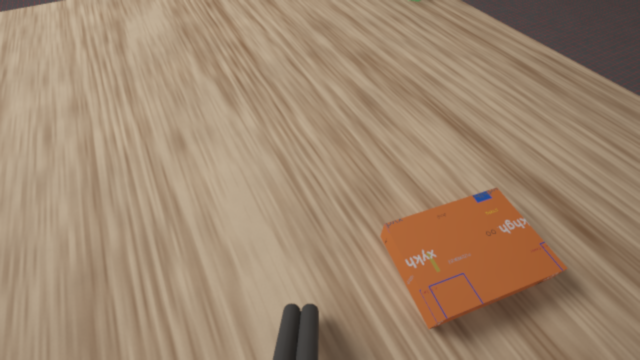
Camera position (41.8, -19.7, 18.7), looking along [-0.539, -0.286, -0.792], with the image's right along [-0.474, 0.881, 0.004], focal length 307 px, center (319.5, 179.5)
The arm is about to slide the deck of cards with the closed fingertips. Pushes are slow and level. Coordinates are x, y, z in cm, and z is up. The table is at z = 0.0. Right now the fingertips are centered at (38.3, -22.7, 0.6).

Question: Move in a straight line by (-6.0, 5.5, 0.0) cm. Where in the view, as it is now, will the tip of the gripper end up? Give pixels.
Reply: (427, 267)

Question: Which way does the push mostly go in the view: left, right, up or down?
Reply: right

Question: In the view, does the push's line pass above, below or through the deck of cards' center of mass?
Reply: Through it

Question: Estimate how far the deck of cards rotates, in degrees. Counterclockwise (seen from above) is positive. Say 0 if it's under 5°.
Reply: 0

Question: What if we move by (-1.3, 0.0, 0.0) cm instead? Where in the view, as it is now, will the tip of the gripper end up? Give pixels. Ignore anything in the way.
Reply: (312, 292)
